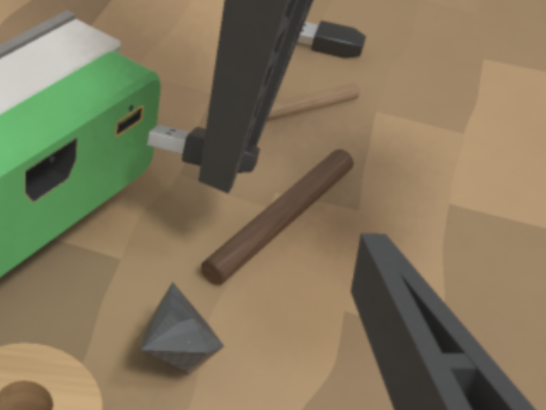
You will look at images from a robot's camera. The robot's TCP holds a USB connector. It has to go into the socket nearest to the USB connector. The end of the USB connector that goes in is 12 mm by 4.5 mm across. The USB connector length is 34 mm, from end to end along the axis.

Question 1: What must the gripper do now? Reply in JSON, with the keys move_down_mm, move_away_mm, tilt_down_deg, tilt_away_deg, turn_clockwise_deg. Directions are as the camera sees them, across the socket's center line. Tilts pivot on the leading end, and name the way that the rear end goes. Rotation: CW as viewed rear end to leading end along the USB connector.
{"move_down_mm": -0.2, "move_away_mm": 1.6, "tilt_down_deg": 15, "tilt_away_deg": -15, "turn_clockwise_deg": -23}
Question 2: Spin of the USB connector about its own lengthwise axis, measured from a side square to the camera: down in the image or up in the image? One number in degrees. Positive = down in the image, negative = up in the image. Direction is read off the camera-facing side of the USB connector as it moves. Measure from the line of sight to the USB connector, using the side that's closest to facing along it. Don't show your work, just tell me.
15
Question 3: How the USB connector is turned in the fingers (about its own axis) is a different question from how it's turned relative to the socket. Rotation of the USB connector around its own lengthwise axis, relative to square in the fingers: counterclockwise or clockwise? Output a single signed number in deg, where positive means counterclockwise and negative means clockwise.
-23
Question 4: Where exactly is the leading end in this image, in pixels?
(152, 134)
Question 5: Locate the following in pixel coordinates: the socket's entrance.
(129, 121)
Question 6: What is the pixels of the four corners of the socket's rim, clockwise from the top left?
(117, 123), (142, 107), (140, 119), (116, 135)
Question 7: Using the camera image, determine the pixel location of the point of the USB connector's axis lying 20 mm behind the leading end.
(213, 149)
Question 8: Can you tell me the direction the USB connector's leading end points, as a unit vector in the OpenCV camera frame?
[-0.93, -0.25, 0.25]
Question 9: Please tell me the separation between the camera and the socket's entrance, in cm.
29.9 cm
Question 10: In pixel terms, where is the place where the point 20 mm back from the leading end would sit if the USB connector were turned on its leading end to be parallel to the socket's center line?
(203, 162)
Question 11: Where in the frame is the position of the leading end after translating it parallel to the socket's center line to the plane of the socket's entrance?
(126, 120)
